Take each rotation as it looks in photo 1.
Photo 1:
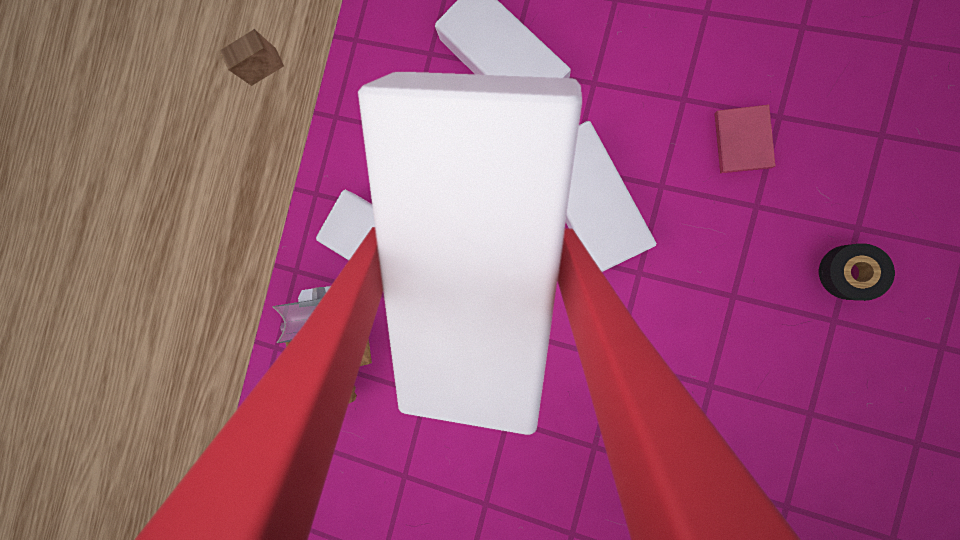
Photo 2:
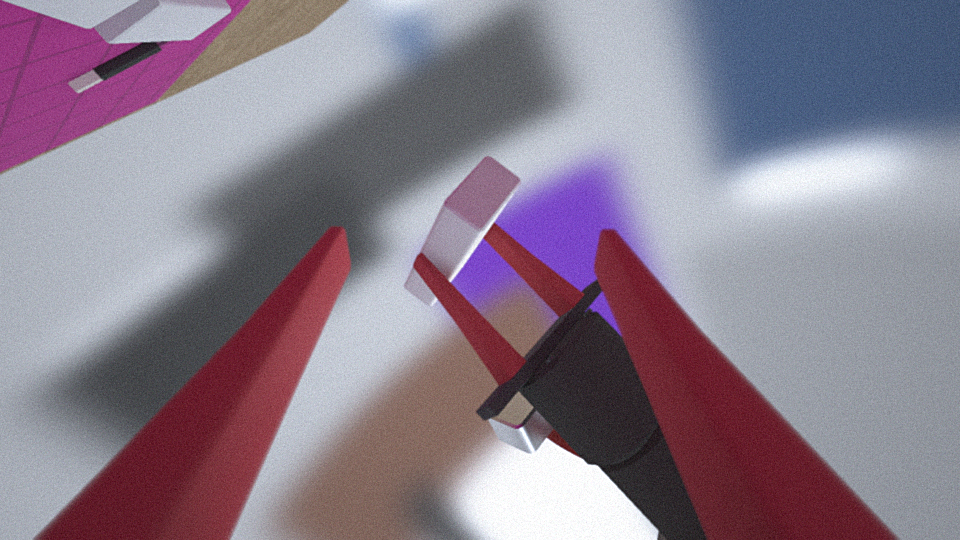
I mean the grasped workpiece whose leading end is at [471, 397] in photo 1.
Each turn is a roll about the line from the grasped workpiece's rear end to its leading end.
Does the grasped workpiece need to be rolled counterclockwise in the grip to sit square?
yes
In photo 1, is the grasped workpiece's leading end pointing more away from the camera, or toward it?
away
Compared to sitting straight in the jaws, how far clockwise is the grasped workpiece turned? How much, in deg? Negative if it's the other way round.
10.9
